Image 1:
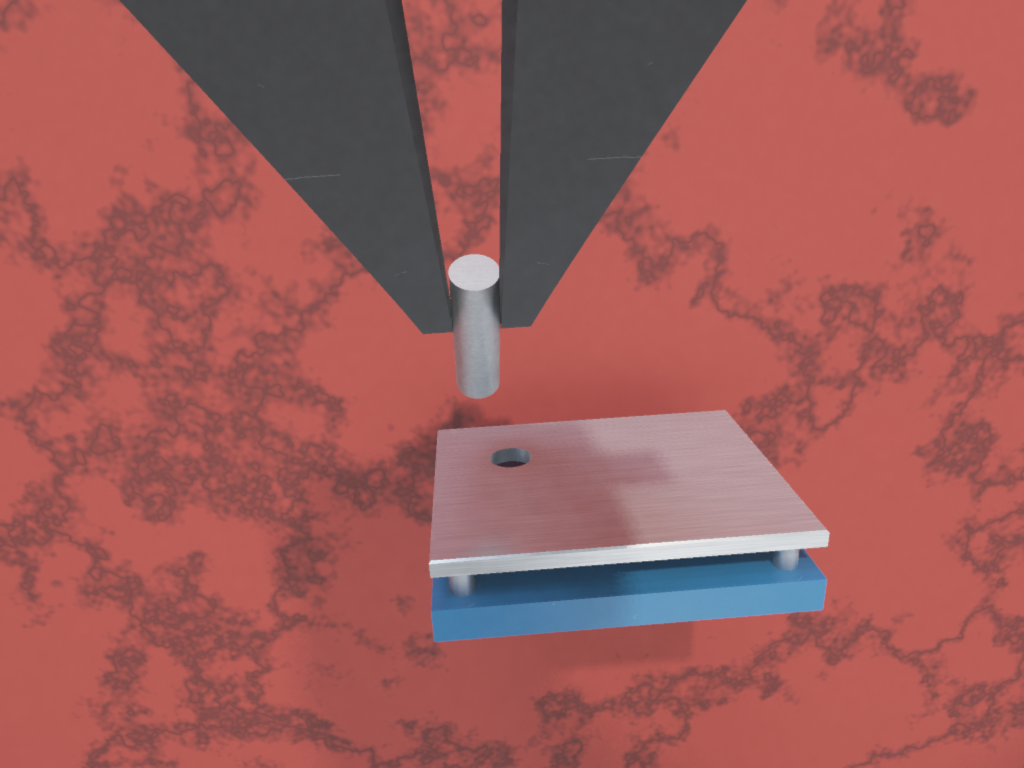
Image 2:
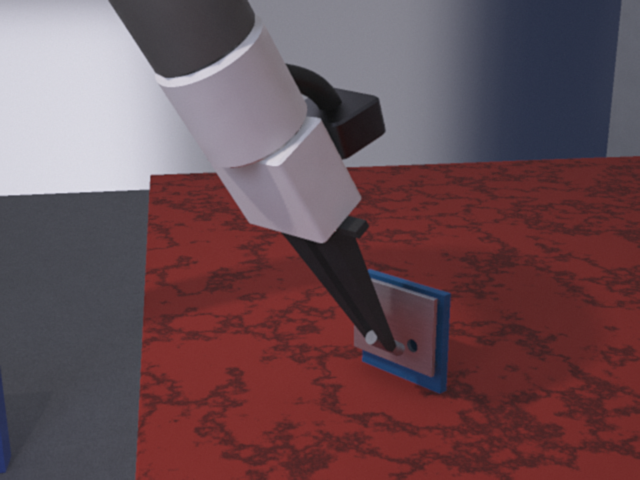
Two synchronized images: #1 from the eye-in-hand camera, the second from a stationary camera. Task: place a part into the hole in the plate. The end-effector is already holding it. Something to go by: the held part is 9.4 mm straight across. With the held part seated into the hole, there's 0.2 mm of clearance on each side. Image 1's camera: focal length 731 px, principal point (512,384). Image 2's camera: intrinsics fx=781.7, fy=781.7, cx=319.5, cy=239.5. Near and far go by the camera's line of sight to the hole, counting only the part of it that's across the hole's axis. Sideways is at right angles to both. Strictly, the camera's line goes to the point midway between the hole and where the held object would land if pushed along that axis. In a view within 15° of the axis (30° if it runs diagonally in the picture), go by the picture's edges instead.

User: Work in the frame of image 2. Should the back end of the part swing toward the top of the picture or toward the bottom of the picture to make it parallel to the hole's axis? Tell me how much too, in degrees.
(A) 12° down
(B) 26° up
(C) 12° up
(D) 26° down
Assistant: D
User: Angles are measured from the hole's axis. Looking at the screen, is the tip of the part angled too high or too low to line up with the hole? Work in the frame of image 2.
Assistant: Too low
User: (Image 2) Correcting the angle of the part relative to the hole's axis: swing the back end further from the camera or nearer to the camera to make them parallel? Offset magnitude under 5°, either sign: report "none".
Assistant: Further
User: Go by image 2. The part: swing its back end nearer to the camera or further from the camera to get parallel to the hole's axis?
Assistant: Further
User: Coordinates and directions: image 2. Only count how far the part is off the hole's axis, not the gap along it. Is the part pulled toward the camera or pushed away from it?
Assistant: pulled
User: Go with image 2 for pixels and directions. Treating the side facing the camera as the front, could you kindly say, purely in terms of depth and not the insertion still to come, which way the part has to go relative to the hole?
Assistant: Toward the back
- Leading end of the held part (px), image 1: (478,381)
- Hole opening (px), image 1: (510,457)
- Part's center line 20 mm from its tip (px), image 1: (475,319)
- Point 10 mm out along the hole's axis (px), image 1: (508,419)
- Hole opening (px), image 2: (412,345)
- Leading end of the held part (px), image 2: (399,349)
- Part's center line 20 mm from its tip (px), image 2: (382,342)
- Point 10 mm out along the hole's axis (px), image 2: (403,349)
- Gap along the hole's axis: 2.2 cm
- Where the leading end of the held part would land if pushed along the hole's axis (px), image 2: (419,340)
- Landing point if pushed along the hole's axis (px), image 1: (484,471)
